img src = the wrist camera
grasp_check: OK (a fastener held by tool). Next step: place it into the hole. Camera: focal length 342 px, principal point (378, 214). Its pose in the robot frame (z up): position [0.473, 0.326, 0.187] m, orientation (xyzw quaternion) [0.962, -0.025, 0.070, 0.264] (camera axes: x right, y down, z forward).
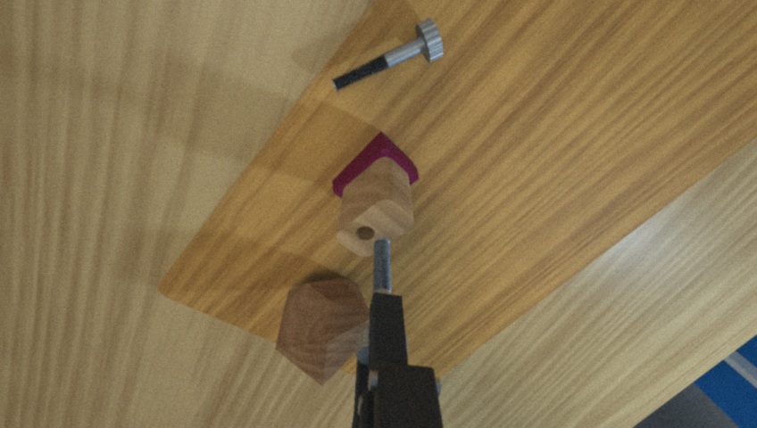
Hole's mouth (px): (365, 233)
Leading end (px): (382, 243)
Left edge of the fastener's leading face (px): (374, 243)
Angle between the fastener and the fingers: 3°
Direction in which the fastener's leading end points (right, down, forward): [0.01, -0.67, 0.74]
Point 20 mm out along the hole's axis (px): (363, 263)
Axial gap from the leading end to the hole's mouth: 4.5 mm
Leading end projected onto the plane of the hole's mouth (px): (381, 237)
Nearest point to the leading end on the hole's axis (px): (364, 239)
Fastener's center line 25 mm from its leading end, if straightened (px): (382, 283)
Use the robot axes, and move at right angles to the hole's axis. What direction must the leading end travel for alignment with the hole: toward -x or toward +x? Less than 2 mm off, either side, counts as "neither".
-x
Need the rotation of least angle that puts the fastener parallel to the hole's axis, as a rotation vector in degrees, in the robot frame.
[-3, 0, 0]
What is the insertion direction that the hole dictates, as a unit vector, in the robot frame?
[0.15, 0.14, -0.98]
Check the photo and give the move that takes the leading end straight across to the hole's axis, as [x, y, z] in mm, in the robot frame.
[-8.2, 2.5, -0.9]
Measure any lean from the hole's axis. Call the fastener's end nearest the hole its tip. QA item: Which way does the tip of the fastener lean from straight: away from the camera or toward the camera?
The tip leans 3° toward the camera.
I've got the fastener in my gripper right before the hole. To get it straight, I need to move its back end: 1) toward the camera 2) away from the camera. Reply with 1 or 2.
1
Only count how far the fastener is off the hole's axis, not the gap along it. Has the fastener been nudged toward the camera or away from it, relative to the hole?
Away from it
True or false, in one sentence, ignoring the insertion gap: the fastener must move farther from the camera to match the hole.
False, it must not move farther from the camera.
